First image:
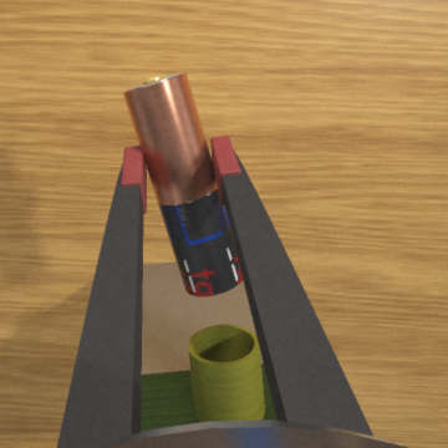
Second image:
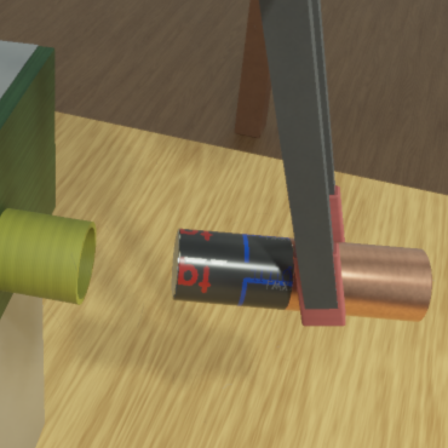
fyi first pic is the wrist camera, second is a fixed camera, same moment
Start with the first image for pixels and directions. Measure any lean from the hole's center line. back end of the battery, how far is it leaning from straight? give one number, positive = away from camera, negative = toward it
+2°
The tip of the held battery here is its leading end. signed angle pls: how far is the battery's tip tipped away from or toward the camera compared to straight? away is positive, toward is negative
-2°
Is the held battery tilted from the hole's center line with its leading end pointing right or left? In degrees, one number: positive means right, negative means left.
11
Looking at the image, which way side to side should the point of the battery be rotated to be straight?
Left
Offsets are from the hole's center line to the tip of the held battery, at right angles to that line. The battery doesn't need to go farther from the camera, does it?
Yes, it does.
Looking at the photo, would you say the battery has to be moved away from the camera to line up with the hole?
Yes
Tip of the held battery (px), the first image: x=215, y=281
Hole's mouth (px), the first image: x=223, y=343
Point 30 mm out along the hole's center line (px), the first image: x=215, y=265
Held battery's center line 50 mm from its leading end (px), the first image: x=172, y=141
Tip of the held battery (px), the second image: x=175, y=264
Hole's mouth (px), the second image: x=86, y=263
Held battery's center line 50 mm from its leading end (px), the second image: x=348, y=279
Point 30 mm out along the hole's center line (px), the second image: x=185, y=280
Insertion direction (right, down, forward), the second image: [-0.96, -0.14, 0.23]
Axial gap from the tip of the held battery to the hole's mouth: 26.3 mm
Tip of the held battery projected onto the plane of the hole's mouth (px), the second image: x=87, y=249
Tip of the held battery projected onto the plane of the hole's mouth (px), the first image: x=222, y=351
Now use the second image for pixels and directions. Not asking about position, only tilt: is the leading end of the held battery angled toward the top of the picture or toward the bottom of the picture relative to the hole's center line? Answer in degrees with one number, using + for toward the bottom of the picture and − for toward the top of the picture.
5
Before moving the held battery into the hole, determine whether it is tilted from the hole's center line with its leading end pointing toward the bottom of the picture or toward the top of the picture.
Down
